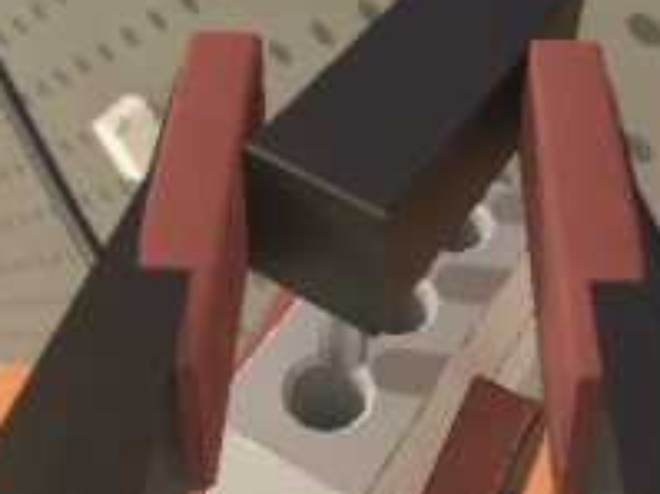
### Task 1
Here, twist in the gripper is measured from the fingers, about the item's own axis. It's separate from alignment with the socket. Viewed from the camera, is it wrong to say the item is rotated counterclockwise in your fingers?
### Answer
Yes
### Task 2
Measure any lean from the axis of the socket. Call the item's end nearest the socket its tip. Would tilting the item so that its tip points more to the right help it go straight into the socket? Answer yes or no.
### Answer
yes
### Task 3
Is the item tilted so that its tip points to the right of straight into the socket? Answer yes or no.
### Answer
no
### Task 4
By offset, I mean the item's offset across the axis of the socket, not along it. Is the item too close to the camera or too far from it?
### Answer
Too far
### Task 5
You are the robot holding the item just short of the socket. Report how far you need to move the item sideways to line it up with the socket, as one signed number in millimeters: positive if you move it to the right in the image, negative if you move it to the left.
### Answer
-1.1 mm
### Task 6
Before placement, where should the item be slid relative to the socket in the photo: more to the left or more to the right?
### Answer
It should be slid more to the left.
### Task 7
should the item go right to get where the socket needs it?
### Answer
no
